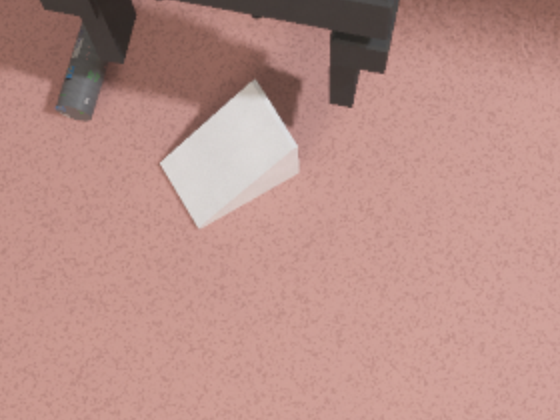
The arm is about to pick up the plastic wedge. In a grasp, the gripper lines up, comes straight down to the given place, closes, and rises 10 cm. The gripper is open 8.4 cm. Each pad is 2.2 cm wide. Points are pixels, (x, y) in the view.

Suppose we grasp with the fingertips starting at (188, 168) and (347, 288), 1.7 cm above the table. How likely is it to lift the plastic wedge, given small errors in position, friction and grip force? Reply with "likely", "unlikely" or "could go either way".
unlikely
